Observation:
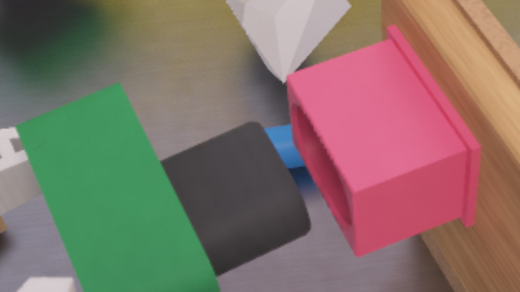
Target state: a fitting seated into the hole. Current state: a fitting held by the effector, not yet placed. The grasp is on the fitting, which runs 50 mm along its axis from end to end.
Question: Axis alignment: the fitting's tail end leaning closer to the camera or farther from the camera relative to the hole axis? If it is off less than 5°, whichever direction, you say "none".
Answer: none
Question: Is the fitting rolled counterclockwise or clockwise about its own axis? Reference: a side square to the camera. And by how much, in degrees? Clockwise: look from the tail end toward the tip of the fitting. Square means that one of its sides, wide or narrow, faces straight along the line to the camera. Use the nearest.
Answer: Counterclockwise, 30.2°
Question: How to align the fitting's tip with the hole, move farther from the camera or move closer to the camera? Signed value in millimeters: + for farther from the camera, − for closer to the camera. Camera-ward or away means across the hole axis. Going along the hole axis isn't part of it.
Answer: -4.7
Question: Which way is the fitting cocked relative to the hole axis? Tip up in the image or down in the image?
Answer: Up
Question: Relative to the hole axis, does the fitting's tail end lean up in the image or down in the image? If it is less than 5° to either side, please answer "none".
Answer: none
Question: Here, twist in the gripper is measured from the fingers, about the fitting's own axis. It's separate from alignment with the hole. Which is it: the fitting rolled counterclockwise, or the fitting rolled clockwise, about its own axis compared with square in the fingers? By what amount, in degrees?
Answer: 0.0°
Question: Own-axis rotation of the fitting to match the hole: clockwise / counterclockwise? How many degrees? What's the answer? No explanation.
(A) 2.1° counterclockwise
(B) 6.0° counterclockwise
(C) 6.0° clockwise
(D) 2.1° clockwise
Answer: B
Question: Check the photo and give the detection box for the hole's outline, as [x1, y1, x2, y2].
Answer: [292, 107, 349, 226]
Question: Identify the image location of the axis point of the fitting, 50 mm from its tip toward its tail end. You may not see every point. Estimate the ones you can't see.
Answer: x=79, y=267
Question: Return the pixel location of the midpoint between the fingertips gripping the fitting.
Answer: x=147, y=237
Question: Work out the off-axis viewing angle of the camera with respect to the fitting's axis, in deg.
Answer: 80.4°
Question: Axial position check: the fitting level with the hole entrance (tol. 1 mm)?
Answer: No
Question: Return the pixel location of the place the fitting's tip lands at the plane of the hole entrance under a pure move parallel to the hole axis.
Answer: x=314, y=163
